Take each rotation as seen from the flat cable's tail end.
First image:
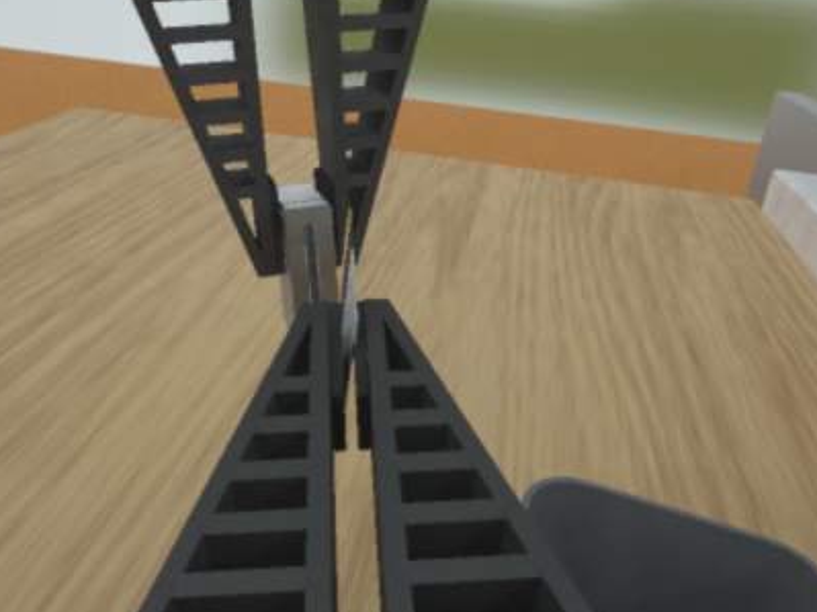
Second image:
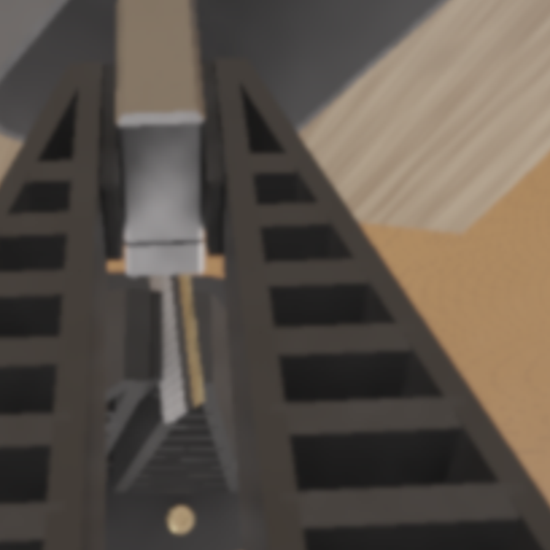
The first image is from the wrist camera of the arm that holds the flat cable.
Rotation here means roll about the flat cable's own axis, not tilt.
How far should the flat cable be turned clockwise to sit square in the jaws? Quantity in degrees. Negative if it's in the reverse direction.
-7
